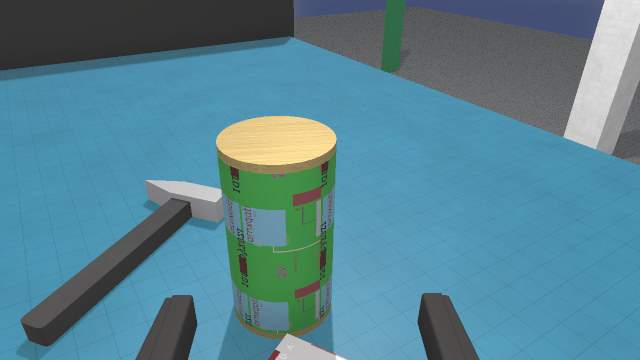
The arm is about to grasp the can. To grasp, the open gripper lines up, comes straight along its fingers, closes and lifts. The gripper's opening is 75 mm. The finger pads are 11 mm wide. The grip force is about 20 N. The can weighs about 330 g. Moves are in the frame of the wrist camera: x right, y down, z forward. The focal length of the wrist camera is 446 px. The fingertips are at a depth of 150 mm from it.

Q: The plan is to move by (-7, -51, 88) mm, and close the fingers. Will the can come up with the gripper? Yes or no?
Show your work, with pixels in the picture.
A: Open fingertips: (228, 164) and (369, 164)
Their height above the table: 113 mm
Way in: a finger hits the can at (227, 179).
Answer: No

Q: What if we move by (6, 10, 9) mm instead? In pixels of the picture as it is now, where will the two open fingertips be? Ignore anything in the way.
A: (218, 331) and (428, 329)

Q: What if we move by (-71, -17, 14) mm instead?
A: (12, 252) and (218, 251)

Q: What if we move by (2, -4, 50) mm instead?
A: (231, 267) and (399, 266)

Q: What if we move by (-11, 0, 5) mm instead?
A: (166, 305) and (383, 303)

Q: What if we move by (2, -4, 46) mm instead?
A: (229, 269) and (400, 268)

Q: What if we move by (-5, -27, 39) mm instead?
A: (209, 219) and (386, 218)

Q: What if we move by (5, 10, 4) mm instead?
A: (214, 336) and (431, 334)
